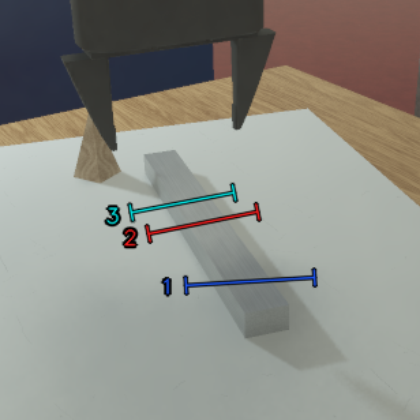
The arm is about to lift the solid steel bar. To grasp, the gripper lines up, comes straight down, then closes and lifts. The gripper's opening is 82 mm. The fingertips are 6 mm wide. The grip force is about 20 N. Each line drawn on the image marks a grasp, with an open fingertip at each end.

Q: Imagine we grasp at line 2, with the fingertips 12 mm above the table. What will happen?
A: It's held firmly, and lifts cleanly.
